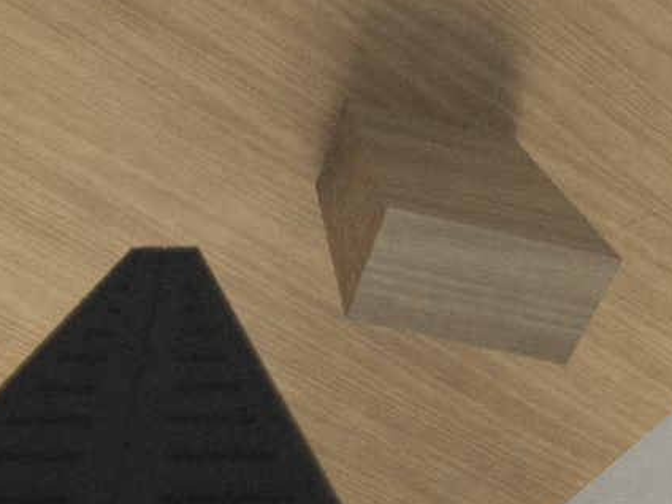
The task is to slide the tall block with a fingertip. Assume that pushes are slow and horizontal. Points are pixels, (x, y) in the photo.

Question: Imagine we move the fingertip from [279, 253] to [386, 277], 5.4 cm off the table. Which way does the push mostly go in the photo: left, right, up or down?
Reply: right

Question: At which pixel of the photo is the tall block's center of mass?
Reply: [442, 216]

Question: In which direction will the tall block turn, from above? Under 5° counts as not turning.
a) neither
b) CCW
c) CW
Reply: b
